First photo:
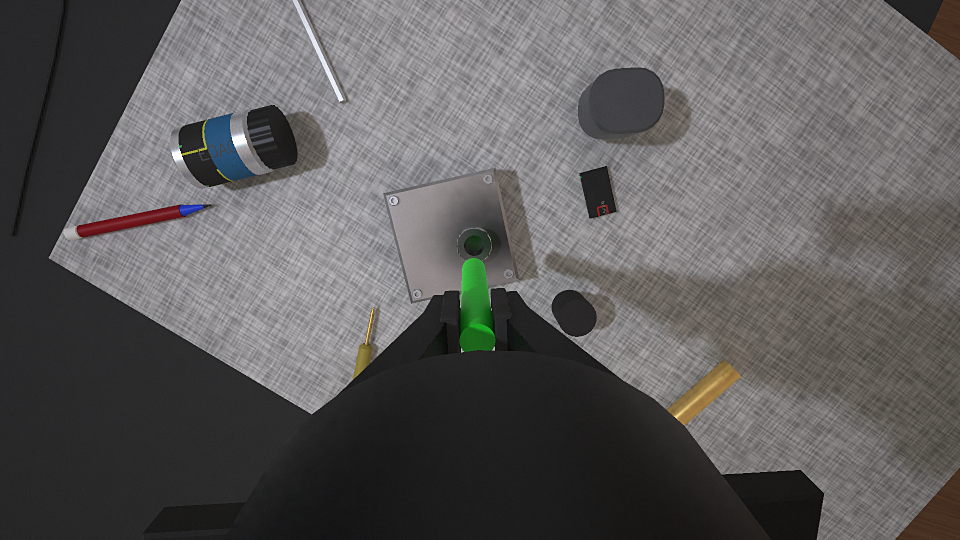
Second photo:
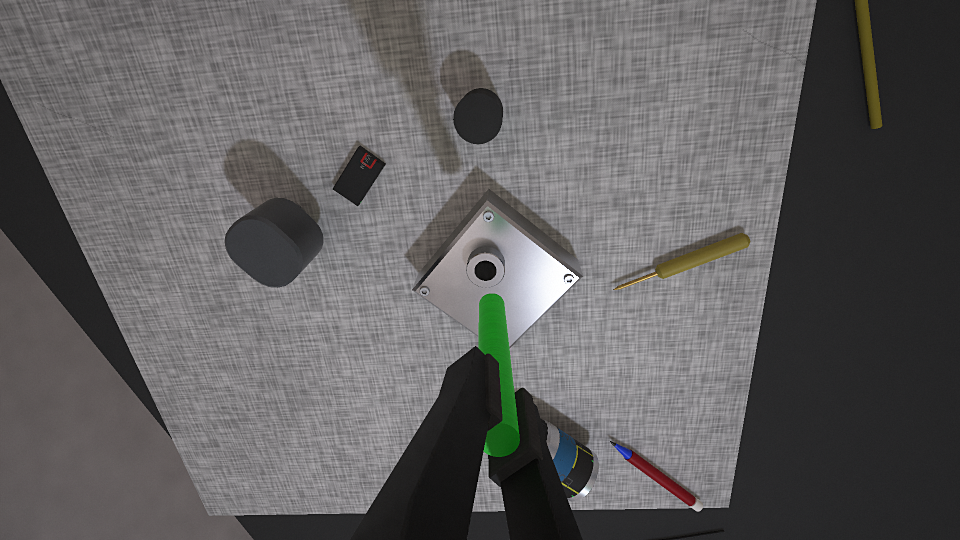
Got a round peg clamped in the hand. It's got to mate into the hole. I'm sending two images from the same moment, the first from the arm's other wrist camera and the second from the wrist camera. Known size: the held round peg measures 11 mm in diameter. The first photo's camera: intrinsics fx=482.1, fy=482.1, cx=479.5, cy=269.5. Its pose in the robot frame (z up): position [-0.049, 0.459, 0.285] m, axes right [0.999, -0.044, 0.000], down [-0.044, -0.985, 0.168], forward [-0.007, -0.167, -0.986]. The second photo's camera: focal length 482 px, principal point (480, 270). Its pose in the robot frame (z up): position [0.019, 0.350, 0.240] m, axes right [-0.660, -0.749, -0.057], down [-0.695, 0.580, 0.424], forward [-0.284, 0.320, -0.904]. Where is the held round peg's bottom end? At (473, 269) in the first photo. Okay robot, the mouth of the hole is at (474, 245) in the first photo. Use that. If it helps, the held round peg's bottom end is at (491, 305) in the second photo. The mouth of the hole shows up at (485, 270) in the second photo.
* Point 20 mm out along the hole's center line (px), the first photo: (473, 250)
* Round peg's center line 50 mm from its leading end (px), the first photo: (475, 303)
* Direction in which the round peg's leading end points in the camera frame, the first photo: [-0.03, -0.26, 0.97]
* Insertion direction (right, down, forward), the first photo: [0.00, -0.17, 0.99]
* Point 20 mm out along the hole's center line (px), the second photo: (483, 288)
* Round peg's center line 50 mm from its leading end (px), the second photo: (495, 368)
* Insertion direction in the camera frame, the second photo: [0.06, -0.42, 0.90]
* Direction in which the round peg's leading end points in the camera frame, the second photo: [0.00, -0.35, 0.94]
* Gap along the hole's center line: 42.9 mm
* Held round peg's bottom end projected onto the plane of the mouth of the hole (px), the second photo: (494, 263)
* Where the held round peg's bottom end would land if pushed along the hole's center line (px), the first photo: (474, 256)
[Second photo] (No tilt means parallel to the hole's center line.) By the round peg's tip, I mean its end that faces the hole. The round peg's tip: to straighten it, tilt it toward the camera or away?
Toward, by 5°.
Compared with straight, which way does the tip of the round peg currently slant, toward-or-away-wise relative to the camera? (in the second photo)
Away from the camera
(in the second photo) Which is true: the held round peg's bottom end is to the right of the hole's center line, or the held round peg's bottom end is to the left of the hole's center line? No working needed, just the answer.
Right
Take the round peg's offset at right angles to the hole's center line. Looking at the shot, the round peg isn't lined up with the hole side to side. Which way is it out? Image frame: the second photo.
Right
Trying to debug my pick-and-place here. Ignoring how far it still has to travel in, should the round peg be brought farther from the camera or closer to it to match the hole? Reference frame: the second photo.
Farther
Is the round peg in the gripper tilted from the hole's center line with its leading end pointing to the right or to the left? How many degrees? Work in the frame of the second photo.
Left, 3 degrees
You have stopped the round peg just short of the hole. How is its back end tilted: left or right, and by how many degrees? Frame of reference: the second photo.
Right, 3°
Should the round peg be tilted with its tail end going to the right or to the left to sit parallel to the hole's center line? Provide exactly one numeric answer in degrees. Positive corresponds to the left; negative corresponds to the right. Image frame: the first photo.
1
